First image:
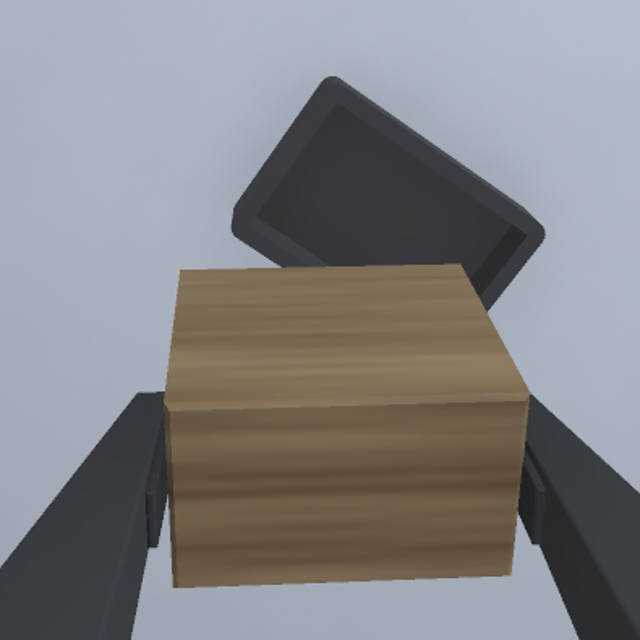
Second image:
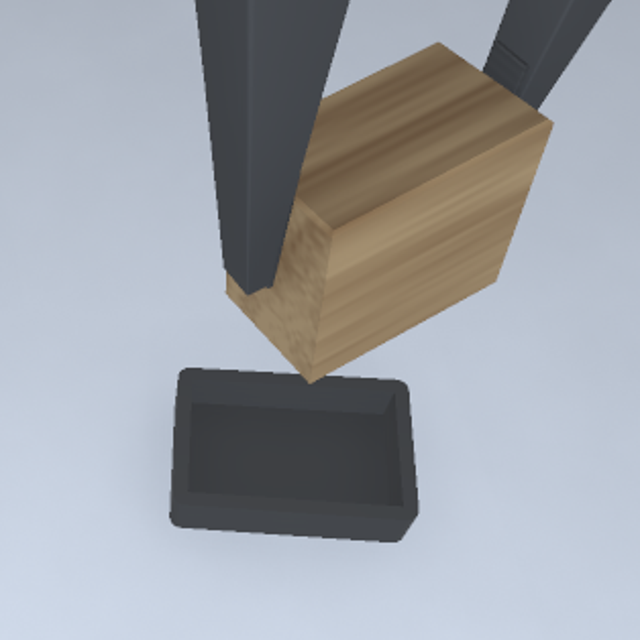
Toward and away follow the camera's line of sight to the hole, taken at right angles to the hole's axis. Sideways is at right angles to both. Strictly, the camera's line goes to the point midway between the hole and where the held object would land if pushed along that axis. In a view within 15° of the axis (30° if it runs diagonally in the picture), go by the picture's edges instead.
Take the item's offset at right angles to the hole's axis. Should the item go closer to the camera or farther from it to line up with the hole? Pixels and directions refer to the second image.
Closer
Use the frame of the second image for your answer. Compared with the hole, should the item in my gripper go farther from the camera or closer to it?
It should go closer to the camera.
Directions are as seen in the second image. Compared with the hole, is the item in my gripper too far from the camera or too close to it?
It's too far from the camera.
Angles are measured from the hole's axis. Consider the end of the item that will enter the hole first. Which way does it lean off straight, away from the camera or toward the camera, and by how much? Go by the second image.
Toward the camera, 2°
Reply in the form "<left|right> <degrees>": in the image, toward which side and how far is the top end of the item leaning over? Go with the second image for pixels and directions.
left 6
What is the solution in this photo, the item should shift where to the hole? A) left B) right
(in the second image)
A
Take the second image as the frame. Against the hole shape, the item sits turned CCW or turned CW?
CCW
